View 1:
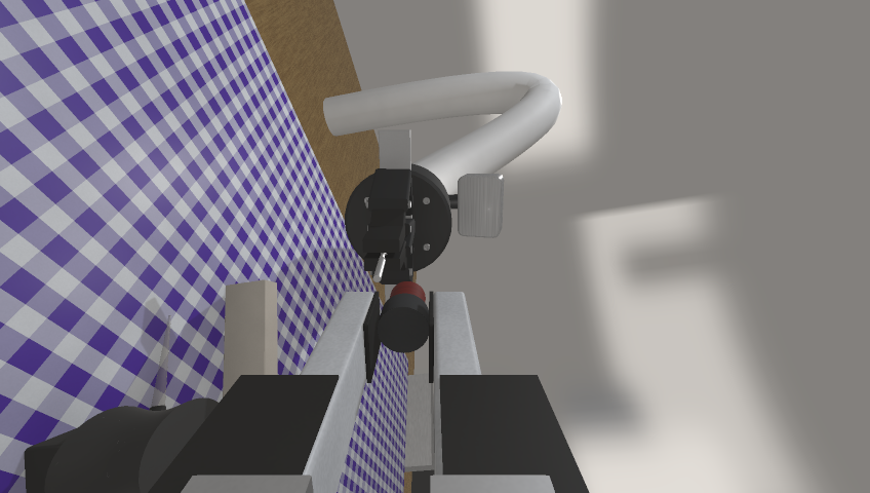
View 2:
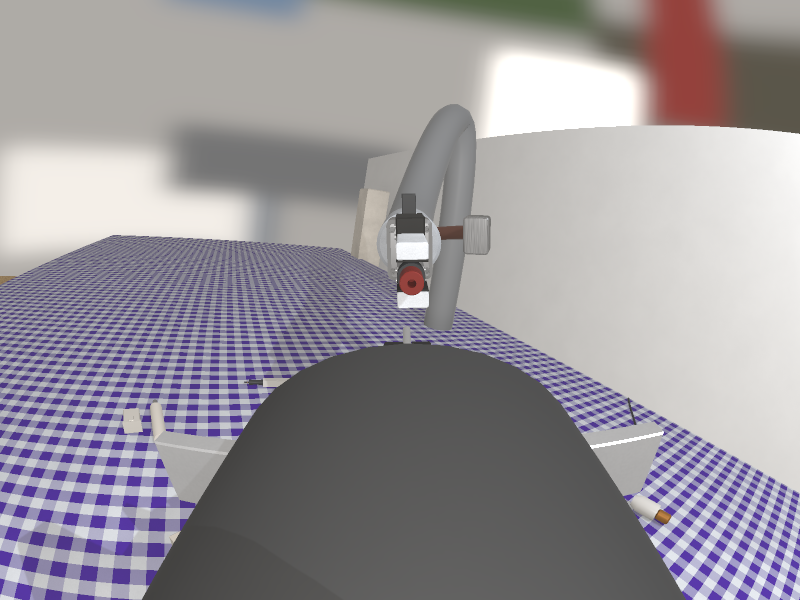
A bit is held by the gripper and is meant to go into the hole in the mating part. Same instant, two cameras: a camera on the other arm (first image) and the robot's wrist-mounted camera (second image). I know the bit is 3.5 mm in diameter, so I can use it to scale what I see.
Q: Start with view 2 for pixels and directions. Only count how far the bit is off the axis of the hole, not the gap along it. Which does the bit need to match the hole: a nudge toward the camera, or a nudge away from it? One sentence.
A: It needs a nudge toward the camera.
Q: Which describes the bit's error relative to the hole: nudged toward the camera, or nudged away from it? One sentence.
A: It's nudged away from the camera.
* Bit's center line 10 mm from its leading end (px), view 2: [406, 338]
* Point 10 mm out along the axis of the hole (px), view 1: [409, 286]
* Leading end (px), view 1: [376, 279]
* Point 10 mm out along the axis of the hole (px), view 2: [412, 288]
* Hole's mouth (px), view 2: [411, 283]
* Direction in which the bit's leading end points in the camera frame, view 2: [0.00, -0.33, 0.94]
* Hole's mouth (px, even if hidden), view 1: [407, 297]
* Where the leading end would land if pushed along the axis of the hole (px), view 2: [406, 311]
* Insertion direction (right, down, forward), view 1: [0.00, 0.30, -0.95]
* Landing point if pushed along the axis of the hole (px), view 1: [367, 305]
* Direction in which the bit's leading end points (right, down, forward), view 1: [0.04, 0.31, -0.95]
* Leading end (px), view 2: [406, 329]
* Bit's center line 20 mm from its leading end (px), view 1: [381, 263]
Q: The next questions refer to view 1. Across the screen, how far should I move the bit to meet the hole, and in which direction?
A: 14 mm to the right
